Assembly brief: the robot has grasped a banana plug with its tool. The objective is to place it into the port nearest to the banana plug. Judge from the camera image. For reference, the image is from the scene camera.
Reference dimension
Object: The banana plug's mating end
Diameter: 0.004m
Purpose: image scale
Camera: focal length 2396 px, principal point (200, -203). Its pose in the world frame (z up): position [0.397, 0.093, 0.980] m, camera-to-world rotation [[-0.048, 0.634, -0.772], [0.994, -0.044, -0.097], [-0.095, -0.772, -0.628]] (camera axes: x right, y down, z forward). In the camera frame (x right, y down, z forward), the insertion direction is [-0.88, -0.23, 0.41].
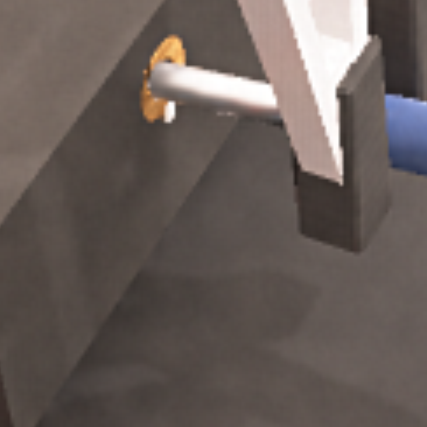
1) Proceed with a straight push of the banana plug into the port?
Not yet. Swing the banana plug's back end 4.3 deg toward the bottom of the picture and 6.3 deg away from the viewer, pivoting on its tip. Shift the banana plug 3 mm away from the viewer. Then push it straight in.
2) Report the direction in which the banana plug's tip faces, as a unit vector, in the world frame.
[-0.43, -0.89, -0.13]
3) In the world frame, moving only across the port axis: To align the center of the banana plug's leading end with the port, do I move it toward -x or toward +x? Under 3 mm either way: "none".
none
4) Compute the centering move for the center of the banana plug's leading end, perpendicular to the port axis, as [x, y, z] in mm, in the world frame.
[-1.8, 0.8, -2.1]
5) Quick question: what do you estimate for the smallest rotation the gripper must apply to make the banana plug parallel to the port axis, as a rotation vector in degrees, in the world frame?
[-7, 3, 1]
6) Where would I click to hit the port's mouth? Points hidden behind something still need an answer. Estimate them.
(162, 78)
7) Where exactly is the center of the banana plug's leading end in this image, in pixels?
(154, 78)
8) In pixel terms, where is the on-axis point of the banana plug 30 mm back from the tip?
(411, 135)
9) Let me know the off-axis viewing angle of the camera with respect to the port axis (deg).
66.5 deg
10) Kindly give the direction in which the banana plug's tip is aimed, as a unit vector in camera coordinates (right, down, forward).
[-0.86, -0.13, 0.50]
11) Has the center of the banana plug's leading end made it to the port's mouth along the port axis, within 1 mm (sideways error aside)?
yes
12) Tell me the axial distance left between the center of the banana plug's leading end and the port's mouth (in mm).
0 mm
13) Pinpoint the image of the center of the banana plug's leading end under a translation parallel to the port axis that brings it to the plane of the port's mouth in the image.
(151, 77)
